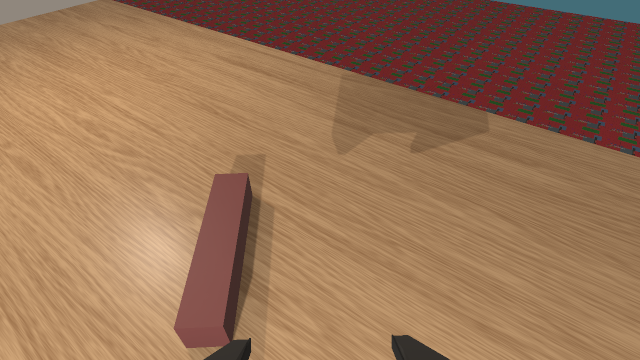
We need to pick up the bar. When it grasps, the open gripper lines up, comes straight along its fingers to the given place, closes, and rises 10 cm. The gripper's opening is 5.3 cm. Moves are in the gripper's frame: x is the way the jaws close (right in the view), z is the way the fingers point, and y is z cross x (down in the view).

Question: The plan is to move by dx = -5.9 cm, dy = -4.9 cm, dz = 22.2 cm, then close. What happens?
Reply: A finger hits the bar on the way in.
